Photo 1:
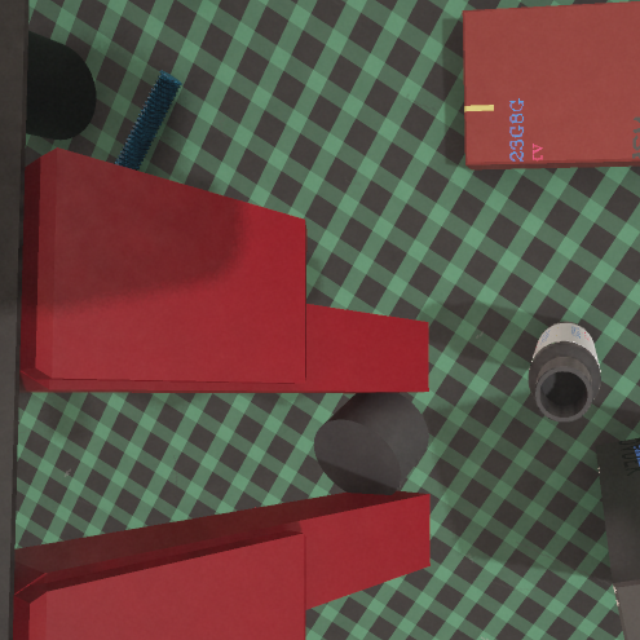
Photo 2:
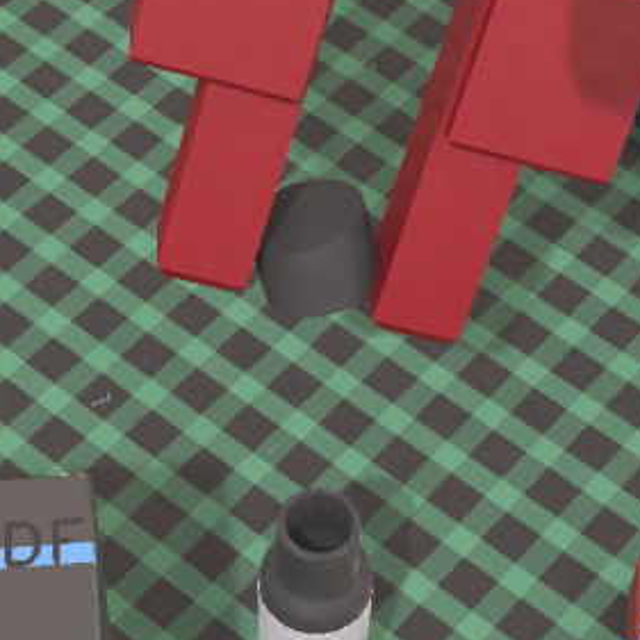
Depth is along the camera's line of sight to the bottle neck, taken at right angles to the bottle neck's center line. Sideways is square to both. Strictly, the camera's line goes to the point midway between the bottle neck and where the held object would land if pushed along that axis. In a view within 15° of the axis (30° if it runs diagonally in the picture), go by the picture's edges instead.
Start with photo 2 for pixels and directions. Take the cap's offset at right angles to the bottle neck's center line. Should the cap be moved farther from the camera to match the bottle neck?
No
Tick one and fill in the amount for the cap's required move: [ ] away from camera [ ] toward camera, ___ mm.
Toward camera, 33.2 mm
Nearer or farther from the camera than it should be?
farther
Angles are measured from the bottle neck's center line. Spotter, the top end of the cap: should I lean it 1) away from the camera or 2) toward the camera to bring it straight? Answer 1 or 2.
2
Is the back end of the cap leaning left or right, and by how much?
Left, 15.9°
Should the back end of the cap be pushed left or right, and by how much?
Right, 15.9°
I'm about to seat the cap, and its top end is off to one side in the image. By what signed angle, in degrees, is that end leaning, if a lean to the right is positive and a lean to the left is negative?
-15.9°
